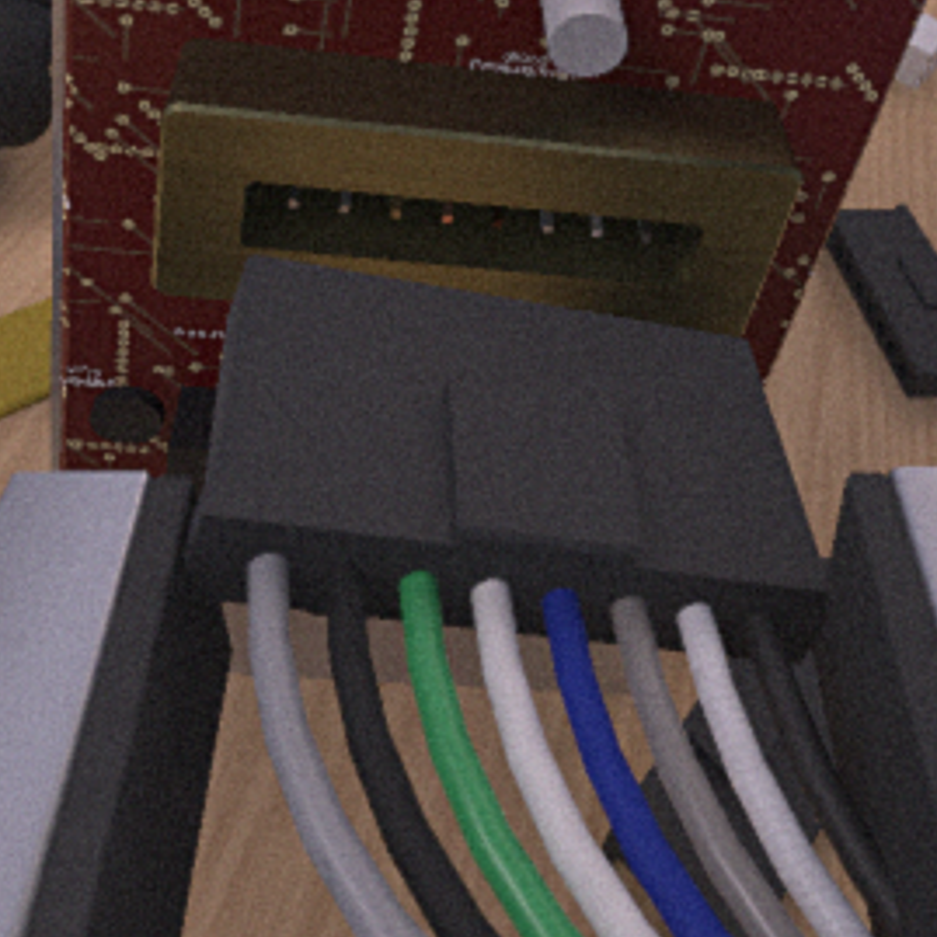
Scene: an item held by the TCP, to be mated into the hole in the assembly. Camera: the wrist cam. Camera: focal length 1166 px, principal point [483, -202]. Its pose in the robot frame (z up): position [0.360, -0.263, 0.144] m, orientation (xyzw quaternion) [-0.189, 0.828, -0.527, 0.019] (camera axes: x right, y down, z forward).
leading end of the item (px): [496, 328]
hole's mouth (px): [473, 236]
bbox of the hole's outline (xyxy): [238, 180, 705, 287]
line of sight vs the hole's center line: 48°
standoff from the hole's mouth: 12.3 mm
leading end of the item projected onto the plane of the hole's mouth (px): [489, 195]
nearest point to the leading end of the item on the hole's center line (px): [477, 371]
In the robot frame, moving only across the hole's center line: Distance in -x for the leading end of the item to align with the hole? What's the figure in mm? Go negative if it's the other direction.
-0.5
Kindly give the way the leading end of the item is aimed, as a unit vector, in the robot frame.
[0.41, -0.91, -0.03]
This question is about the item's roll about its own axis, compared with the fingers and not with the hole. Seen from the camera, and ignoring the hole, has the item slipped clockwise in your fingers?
Yes
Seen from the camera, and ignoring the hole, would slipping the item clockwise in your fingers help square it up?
No
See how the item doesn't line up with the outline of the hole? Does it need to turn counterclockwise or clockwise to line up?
counterclockwise
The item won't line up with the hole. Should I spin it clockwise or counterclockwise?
Spin it 9° counterclockwise.
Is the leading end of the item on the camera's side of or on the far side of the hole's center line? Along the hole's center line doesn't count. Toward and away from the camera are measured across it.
camera's side
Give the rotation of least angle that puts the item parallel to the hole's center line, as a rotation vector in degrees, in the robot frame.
[-1, -1, -3]
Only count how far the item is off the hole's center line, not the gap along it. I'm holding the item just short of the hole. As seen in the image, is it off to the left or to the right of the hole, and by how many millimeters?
To the right, 1.5 mm
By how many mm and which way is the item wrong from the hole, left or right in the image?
1.5 mm right
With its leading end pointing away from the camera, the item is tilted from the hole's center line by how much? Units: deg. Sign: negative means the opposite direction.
1
